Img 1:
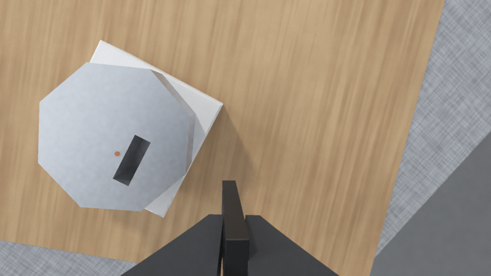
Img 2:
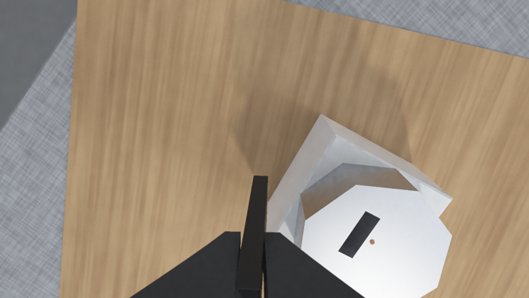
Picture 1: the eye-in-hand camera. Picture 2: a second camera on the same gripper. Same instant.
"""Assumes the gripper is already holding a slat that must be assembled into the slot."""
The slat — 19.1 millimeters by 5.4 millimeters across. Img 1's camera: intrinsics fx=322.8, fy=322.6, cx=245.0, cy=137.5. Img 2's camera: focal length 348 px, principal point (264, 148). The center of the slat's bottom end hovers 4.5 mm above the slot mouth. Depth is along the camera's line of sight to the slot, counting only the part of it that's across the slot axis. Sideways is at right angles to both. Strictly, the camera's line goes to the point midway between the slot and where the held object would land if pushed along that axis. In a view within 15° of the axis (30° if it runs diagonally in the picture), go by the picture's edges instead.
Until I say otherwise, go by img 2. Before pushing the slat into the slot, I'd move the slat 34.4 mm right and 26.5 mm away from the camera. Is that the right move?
Not yet. Twist the slat 27° clockwise, as seen from its tail end. Then make that move, and push it straight in.
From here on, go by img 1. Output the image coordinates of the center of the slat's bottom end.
(228, 203)
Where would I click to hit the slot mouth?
(131, 160)
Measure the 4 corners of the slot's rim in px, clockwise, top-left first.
(134, 134), (150, 142), (128, 186), (112, 178)
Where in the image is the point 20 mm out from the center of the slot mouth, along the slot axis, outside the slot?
(115, 171)
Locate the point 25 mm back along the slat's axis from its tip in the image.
(230, 224)
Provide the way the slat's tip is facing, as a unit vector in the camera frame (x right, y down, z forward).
[-0.08, -0.09, 0.99]
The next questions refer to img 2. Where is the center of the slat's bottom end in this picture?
(260, 198)
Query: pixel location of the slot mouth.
(358, 235)
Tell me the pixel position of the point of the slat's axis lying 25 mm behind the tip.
(256, 234)
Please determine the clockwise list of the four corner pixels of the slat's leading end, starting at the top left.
(253, 175), (268, 175), (266, 221), (252, 220)
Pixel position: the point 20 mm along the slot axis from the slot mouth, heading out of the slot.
(372, 265)
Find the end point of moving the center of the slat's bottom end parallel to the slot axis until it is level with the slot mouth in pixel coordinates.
(260, 193)
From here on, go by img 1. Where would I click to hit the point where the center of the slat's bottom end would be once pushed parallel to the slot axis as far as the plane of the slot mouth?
(228, 199)
